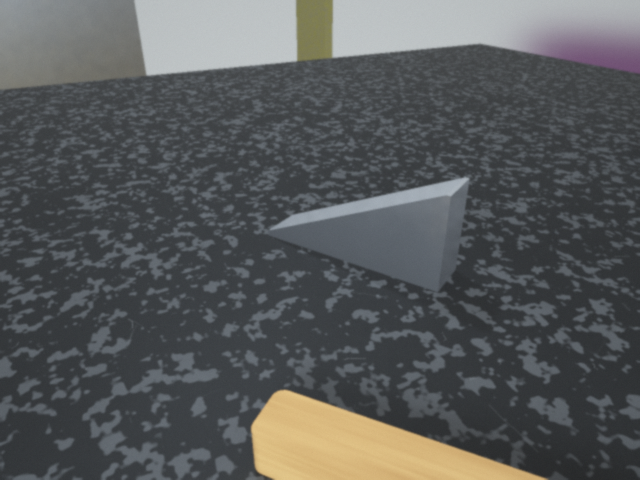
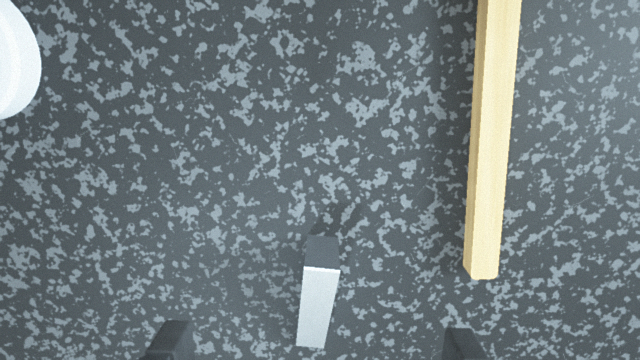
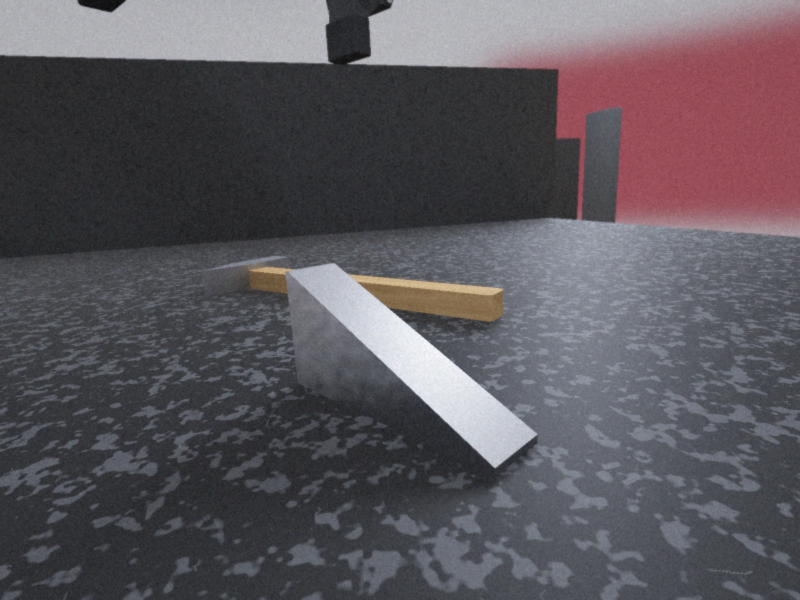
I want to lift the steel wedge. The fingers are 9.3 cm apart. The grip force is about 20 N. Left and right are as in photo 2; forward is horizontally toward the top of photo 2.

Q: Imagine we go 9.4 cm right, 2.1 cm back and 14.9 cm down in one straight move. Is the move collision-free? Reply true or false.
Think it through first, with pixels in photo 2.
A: Path of the gripper's tip: [317, 346] to [442, 233]
Height above the table: 13.9 cm to -1.0 cm
After 10.9 cm, a finger hits the steel wedge at [322, 270].
Answer: false
